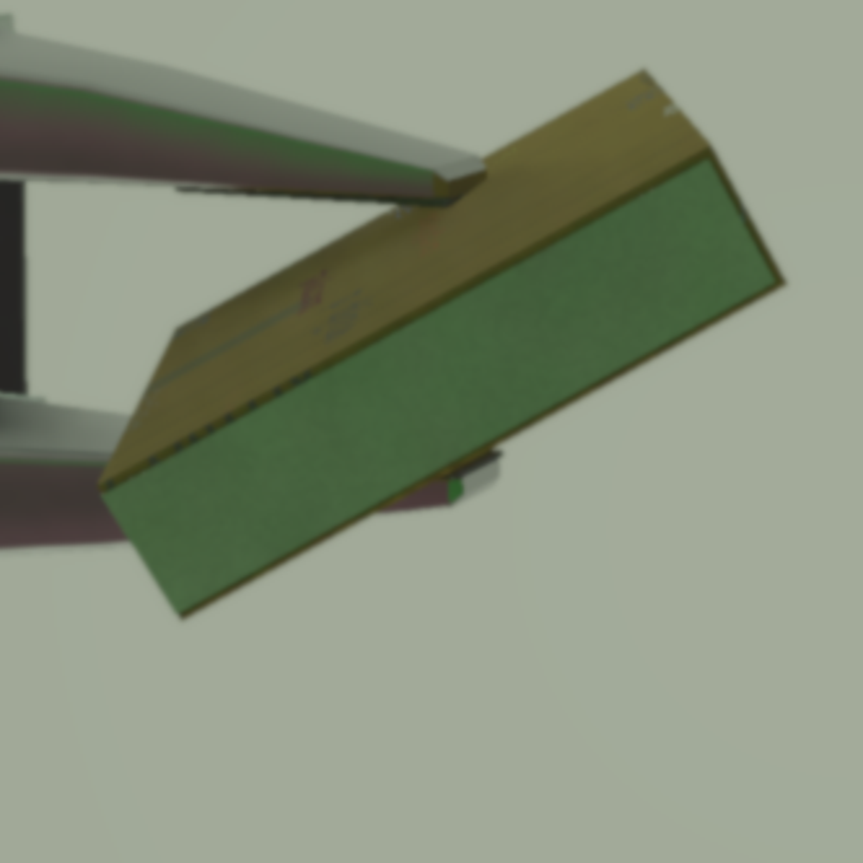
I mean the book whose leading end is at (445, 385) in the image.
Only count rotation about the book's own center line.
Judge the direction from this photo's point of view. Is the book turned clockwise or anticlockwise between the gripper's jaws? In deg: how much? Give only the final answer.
anticlockwise, 27°
